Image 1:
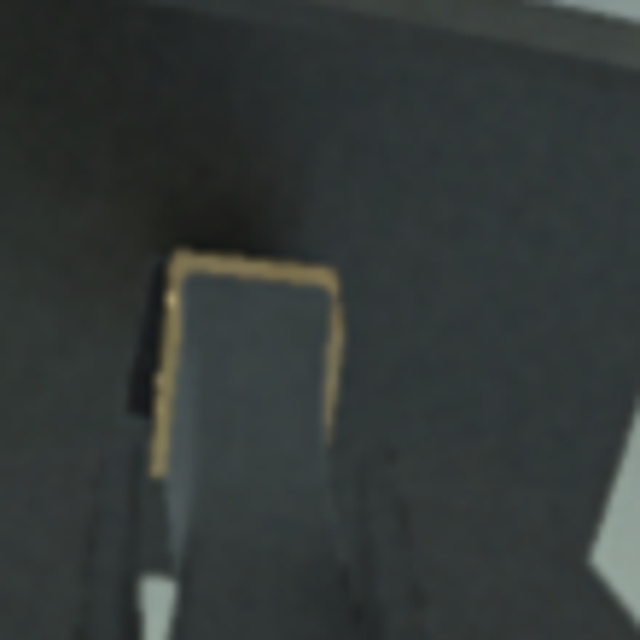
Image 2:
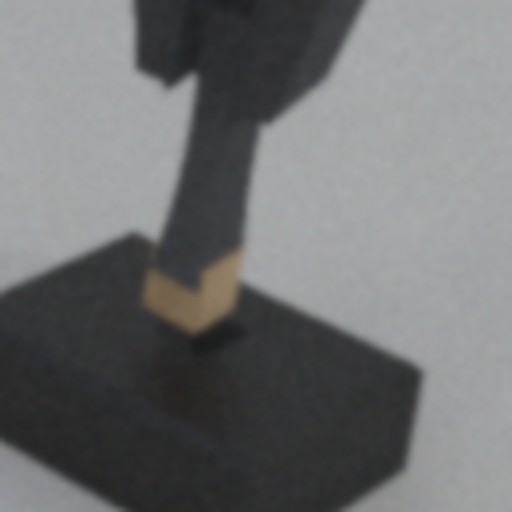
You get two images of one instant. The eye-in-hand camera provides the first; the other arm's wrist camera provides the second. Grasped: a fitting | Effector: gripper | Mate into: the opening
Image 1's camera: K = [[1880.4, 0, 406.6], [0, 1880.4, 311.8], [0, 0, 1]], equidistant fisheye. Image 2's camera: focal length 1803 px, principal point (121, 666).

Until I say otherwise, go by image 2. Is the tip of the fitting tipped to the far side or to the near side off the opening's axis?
far side
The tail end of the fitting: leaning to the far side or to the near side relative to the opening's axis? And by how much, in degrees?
near side, 4°
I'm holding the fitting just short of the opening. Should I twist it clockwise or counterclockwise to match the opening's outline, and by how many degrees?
Clockwise, 5 degrees.
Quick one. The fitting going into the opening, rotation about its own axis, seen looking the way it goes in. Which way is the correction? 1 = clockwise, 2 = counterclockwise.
1
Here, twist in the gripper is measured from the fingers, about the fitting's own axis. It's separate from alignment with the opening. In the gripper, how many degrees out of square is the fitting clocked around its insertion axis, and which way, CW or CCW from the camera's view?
8° CW
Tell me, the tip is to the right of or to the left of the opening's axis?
left
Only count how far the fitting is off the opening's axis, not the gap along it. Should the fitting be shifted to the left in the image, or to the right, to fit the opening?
It should be shifted to the right.
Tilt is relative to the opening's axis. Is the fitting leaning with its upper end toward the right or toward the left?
Its upper end is leaning toward the right.
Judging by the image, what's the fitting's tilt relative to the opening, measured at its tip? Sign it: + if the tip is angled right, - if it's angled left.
-6°
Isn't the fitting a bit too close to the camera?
Yes
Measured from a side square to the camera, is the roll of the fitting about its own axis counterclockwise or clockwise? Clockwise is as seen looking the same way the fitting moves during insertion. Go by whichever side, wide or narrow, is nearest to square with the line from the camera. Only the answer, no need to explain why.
clockwise
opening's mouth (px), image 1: (223, 353)
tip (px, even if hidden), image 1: (245, 332)
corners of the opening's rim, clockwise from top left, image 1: (155, 260), (324, 287), (287, 440), (123, 417)
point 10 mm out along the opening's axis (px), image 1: (243, 423)
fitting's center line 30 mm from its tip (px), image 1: (250, 589)
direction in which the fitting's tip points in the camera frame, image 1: [-0.09, -0.37, 0.92]
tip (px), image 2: (187, 307)
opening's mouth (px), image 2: (200, 329)
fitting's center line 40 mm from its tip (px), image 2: (242, 45)
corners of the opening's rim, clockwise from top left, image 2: (149, 327), (196, 303), (251, 330), (204, 355)
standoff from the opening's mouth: 4.8 mm
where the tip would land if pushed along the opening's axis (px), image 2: (184, 337)
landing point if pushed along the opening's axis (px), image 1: (235, 301)
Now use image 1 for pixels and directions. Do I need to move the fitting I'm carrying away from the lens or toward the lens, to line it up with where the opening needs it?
I need to move it away from the lens.
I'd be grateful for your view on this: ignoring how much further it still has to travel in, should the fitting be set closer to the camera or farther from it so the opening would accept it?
farther
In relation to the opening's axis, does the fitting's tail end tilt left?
yes
